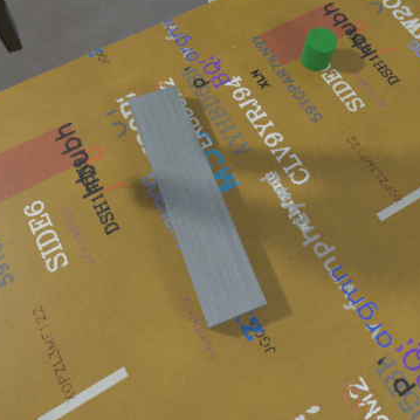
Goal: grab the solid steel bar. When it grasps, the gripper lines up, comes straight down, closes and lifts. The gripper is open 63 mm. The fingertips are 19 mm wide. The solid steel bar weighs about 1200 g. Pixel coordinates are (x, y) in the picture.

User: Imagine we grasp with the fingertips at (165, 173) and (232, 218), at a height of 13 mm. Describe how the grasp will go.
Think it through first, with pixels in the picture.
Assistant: Way in: a finger hits the solid steel bar at (231, 218).
Answer: A finger hits the solid steel bar on the way in.
